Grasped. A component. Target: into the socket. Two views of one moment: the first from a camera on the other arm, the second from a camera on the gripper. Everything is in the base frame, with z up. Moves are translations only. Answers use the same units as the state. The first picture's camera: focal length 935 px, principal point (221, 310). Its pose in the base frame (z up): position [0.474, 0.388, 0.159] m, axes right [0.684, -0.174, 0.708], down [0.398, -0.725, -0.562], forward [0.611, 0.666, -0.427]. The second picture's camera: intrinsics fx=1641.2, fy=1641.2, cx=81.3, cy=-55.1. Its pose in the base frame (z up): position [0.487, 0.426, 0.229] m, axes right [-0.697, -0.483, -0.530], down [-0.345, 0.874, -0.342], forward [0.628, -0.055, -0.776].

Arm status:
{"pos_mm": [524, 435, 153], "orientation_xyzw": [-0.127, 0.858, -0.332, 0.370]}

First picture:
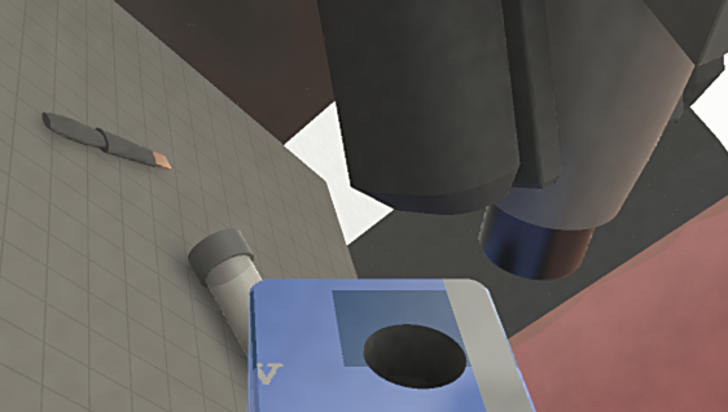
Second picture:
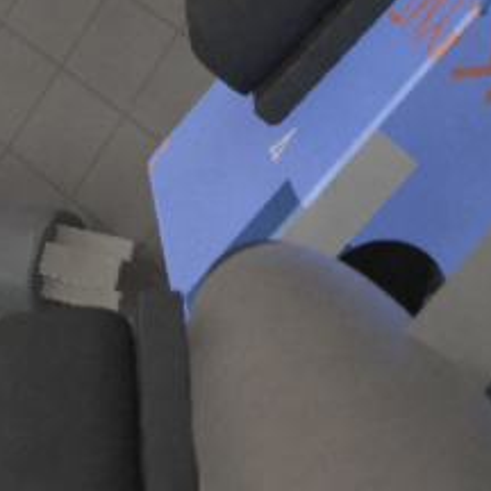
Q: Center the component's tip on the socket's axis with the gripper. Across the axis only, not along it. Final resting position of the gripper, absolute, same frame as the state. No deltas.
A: [518, 433, 147]
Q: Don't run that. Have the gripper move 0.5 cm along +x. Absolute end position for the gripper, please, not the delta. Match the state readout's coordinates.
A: [529, 435, 153]
